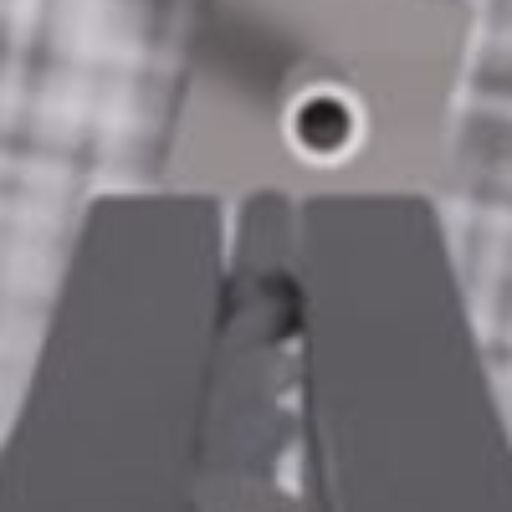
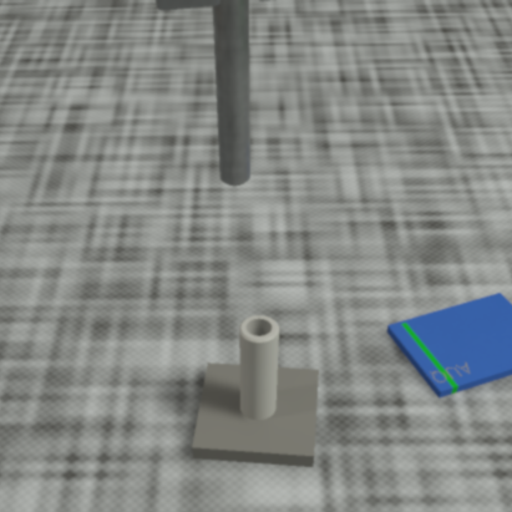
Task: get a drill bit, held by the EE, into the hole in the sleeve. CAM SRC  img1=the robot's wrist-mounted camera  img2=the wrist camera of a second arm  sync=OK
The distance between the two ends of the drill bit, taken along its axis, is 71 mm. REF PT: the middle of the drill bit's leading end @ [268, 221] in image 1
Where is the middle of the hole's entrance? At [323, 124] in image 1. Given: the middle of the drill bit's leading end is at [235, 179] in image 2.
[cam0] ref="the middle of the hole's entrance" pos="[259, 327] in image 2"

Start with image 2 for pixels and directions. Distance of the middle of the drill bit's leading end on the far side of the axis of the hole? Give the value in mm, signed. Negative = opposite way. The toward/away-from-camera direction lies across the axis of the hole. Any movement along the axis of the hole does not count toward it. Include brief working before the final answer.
Leading end at [235, 179], hole at [259, 327]
Gap along the axis ≈ 32.8 mm
Pushed straight in, it lands at [237, 340]
Its miss has a component of 13.1 px nearer to the camera
Scale that way ≈ 3.54 px/mm
Offset = 13.1 / 3.54 = 3.7 mm
So: -3.7

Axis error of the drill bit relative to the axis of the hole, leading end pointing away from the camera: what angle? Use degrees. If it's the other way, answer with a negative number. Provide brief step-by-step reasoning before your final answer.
Leading end at [235, 179]
20 mm back along its center line: [231, 37]
If it were straight, that would be at [232, 39]
The difference has a component of 1.3 px further from the camera
At about 3.22 px/mm, that's 1.3 / 3.22 = 0.4 mm
Its tail end leans asin(0.4 / 20) = 1° that way, so its leading end points nearer to the camera
So: -1

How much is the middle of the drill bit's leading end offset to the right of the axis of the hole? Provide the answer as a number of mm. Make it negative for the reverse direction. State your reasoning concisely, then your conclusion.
Leading end at [235, 179], hole at [259, 327]
Gap along the axis ≈ 32.8 mm
Pushed straight in, it lands at [237, 340]
Its miss has a component of 21.2 px to the left
Scale that way ≈ 5.25 px/mm
Offset = 21.2 / 5.25 = 4.0 mm
So: -4.0
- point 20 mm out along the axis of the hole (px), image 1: [328, 157]
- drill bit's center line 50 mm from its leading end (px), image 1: [257, 379]
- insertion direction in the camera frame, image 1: [0.00, 0.00, 1.00]
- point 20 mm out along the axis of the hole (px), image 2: [260, 236]
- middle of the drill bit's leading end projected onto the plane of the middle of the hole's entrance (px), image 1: [270, 156]
